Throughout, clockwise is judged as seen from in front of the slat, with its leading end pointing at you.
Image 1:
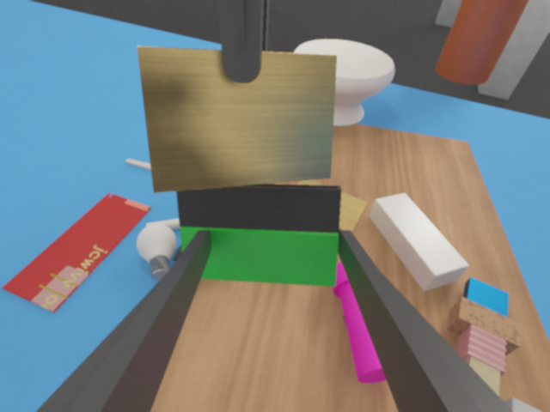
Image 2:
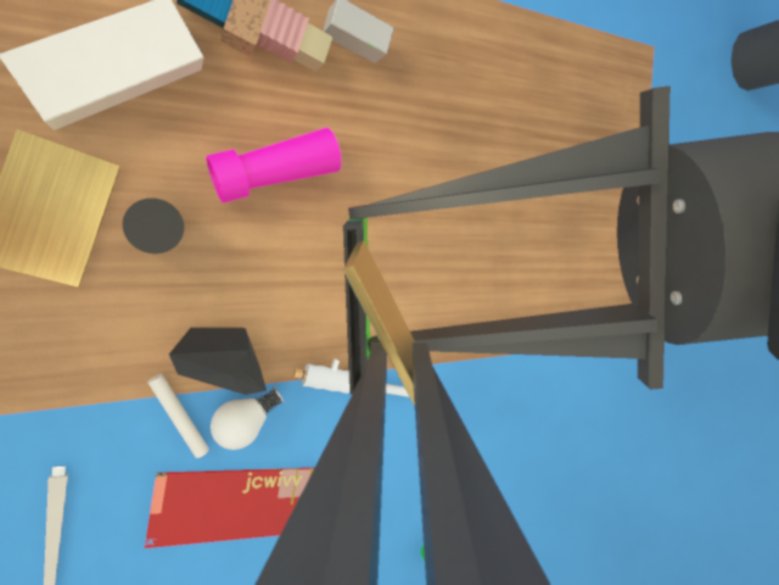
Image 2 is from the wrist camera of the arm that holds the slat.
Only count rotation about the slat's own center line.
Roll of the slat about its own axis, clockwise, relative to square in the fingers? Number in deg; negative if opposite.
25
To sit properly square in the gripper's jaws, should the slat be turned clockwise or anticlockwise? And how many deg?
anticlockwise, 25°
